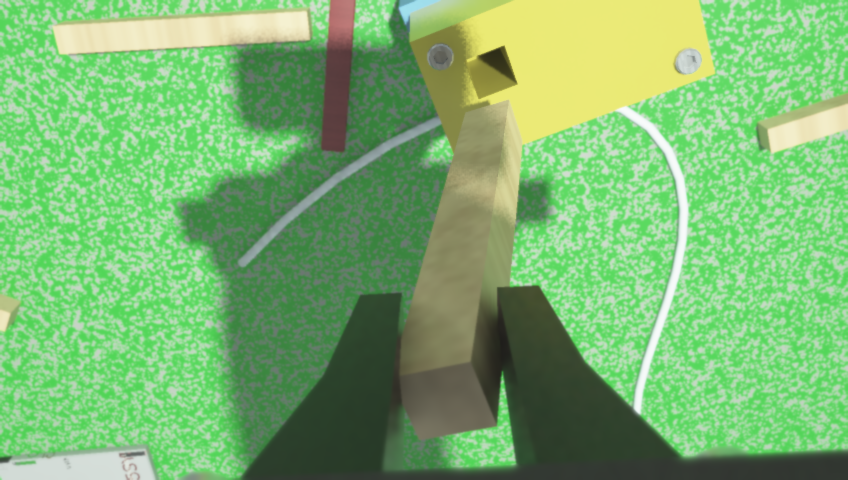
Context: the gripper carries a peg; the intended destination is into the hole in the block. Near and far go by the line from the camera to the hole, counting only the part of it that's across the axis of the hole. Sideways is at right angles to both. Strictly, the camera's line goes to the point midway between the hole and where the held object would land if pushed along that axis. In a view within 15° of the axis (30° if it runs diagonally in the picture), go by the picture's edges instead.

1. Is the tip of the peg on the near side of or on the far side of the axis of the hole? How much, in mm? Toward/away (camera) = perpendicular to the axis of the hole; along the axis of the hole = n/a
far side, 5.3 mm
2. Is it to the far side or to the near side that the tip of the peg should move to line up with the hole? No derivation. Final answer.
near side
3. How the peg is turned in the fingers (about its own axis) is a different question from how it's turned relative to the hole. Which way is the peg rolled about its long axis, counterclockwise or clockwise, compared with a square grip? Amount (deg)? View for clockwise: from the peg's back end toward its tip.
counterclockwise, 17°
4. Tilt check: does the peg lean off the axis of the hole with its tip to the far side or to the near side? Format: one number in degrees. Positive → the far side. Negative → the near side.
0
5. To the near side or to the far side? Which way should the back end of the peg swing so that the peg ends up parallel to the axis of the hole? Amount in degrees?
0°
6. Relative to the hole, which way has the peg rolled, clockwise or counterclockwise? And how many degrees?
clockwise, 1°
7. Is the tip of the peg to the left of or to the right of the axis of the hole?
left
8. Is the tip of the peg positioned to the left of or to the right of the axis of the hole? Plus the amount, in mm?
left, 3.4 mm
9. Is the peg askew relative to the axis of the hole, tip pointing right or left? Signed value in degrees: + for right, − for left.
10
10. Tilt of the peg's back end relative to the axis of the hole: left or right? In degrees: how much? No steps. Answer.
left, 10°
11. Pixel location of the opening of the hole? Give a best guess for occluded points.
x=491, y=72
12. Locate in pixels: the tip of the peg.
x=494, y=126
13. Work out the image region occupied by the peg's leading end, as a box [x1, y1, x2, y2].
[465, 99, 522, 152]
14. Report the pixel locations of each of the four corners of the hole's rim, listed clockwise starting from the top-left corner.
x=464, y=60, x=504, y=44, x=518, y=84, x=478, y=99
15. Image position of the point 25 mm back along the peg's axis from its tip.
x=485, y=175
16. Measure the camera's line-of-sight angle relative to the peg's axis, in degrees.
21°
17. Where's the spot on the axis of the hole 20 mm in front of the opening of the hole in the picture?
x=500, y=94
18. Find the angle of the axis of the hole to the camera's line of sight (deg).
14°
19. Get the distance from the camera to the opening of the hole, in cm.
18.4 cm
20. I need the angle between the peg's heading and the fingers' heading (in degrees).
10°
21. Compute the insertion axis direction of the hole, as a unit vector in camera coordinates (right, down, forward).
[-0.01, -0.43, 0.90]
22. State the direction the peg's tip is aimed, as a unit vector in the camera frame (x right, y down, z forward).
[0.14, -0.49, 0.86]
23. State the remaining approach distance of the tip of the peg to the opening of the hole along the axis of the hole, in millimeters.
Unclear when looking along the axis: about 18 to 38 mm. A look from the side would help.
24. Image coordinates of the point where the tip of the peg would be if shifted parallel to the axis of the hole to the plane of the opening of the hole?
x=485, y=98
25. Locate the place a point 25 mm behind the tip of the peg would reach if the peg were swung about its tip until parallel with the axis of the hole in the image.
x=507, y=167
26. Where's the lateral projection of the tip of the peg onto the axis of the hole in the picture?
x=501, y=97
